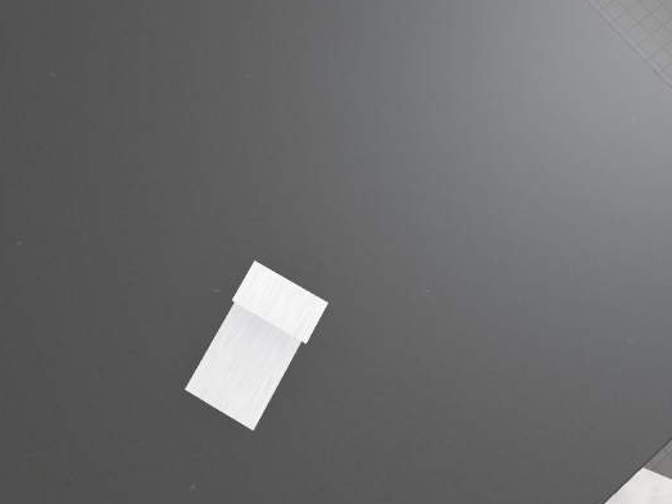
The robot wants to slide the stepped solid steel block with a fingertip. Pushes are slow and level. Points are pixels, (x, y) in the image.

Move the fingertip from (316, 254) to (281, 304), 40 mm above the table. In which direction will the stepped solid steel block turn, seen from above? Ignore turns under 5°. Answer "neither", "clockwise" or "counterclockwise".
neither
